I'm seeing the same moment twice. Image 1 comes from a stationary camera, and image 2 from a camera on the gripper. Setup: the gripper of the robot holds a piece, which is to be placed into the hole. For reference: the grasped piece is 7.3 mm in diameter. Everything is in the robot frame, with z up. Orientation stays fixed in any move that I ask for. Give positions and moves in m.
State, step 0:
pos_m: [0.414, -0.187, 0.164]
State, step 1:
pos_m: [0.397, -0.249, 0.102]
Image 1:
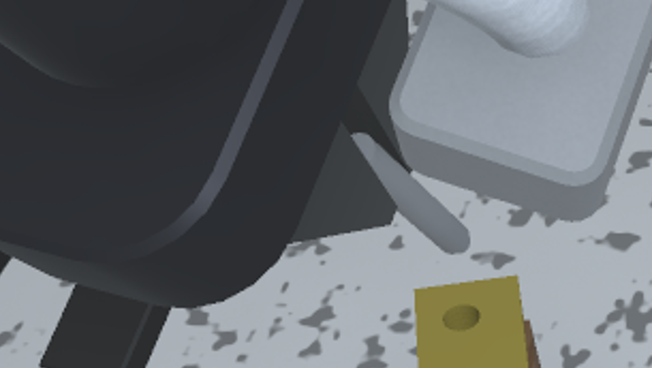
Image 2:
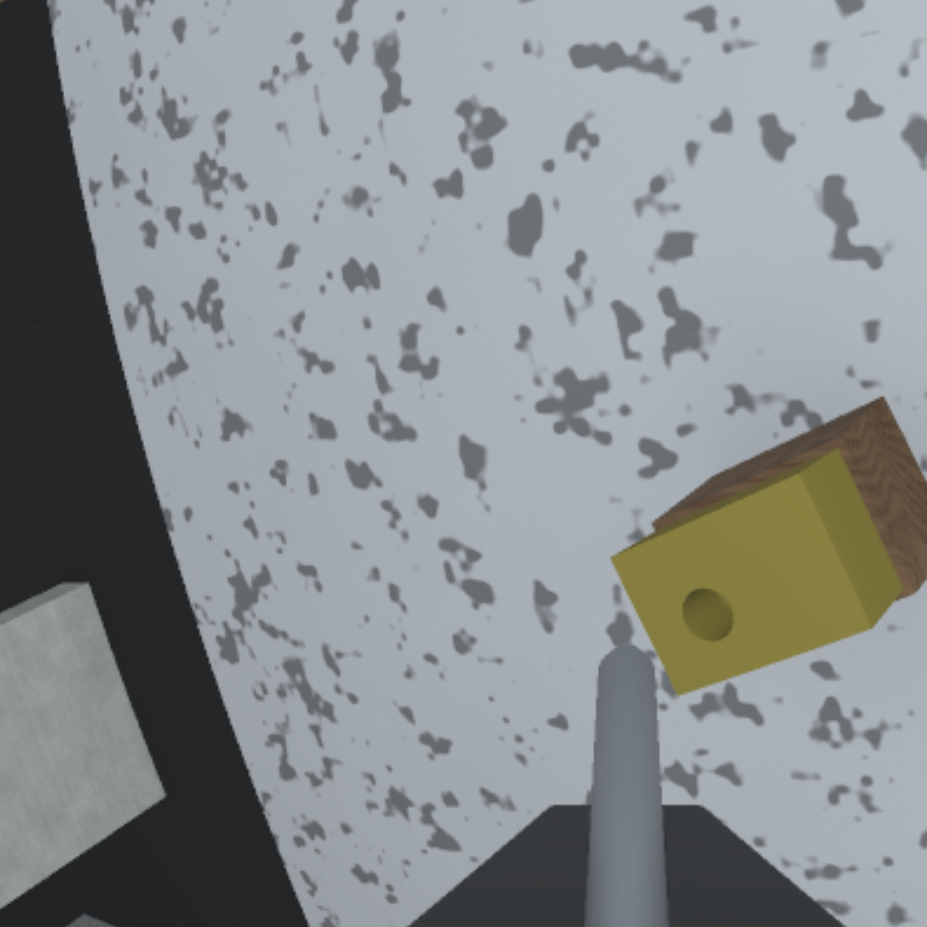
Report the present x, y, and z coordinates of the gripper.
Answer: [0.397, -0.249, 0.102]
